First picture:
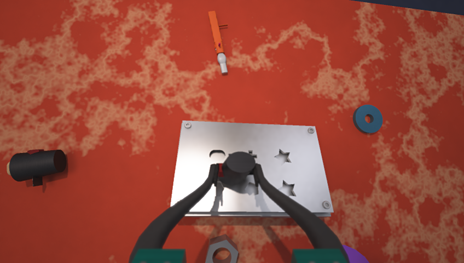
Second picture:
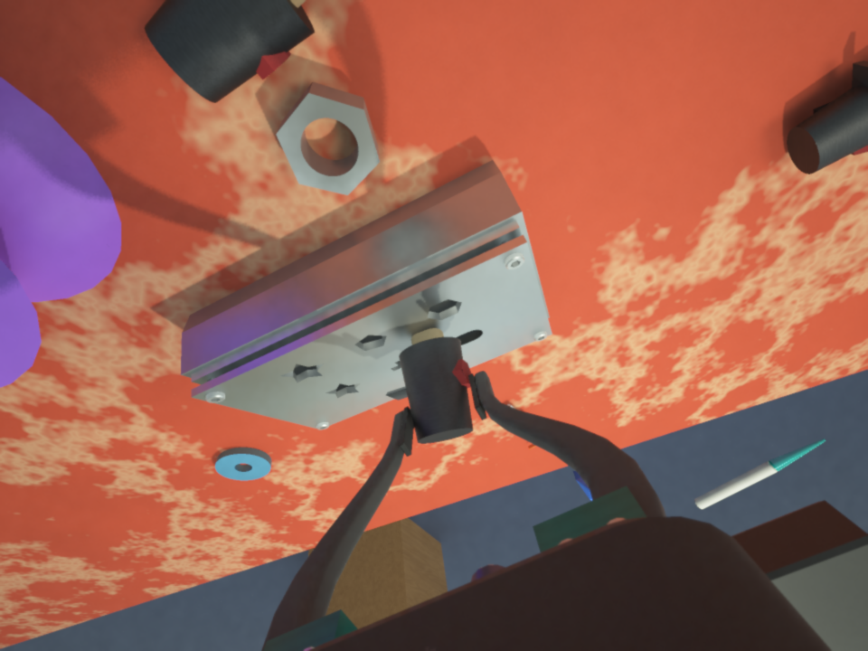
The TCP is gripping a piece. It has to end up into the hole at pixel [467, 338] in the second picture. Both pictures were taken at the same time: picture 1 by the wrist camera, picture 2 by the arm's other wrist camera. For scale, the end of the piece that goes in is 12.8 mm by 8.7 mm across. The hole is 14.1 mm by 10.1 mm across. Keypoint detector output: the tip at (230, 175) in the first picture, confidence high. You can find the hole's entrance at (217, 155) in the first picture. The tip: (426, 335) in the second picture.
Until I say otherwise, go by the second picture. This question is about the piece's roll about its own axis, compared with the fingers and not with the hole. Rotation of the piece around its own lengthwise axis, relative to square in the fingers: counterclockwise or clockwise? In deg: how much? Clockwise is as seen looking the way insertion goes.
counterclockwise, 5 degrees
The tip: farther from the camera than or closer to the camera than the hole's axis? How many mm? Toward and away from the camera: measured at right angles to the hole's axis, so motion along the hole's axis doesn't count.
closer, 16 mm
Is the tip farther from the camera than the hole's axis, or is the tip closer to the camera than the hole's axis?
closer
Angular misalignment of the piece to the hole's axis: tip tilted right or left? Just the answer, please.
right
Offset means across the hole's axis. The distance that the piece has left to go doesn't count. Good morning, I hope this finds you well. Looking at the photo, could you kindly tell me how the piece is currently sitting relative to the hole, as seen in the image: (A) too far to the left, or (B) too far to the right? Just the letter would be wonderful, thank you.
A
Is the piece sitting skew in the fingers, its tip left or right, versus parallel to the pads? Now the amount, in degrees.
right, 11 degrees
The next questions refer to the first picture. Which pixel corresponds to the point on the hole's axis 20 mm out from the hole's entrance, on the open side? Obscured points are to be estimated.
(217, 146)
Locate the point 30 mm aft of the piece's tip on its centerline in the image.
(238, 165)
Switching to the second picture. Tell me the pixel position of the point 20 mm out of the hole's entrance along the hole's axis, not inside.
(482, 381)
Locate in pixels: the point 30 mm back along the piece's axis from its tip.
(440, 411)
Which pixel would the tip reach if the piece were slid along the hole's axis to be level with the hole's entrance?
(426, 333)
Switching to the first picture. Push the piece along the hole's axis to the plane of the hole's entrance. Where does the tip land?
(230, 176)
